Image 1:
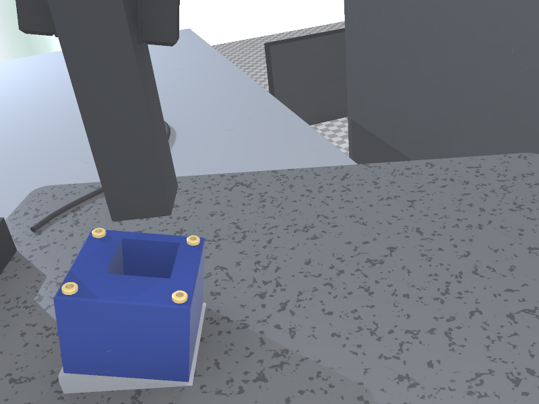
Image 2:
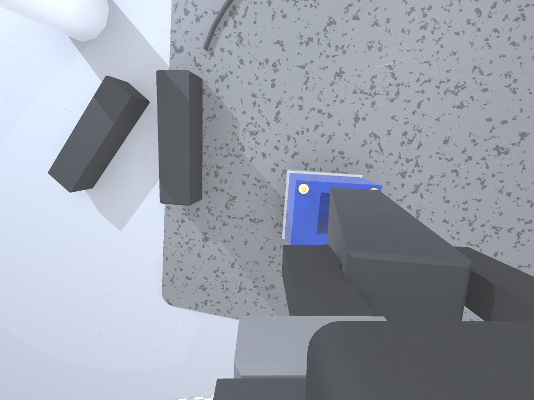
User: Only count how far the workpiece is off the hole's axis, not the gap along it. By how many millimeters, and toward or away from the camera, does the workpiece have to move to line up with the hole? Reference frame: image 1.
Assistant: 9 mm toward the camera.

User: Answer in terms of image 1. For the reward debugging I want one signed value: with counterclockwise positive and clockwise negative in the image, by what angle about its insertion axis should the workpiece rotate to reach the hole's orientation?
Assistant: -2°

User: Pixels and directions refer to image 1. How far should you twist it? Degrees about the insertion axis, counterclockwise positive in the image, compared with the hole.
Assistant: -2

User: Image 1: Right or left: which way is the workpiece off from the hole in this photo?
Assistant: It's off to the right.

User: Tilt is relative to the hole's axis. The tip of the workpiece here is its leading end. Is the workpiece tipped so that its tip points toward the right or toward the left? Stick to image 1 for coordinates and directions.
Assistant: Its tip points toward the right.

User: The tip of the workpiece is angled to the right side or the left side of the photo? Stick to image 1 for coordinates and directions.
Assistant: It is angled to the right side.

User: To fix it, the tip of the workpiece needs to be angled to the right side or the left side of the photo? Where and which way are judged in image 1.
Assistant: It needs to be angled to the left side.

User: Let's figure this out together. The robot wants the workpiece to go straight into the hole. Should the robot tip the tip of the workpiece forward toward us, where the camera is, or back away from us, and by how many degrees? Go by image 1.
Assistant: Back away from us, 2 degrees.
